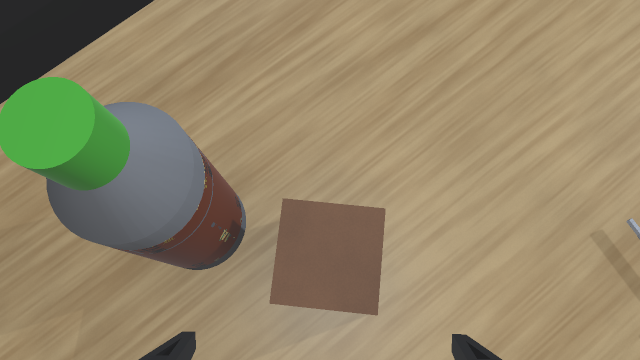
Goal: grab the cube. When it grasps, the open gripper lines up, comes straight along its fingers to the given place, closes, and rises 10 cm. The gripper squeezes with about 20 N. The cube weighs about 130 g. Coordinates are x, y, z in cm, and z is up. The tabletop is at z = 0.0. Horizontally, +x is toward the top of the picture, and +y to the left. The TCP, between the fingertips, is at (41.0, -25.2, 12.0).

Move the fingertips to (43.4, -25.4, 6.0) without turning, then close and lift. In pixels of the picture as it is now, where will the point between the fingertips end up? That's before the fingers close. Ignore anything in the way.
(329, 282)

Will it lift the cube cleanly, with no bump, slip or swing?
No.
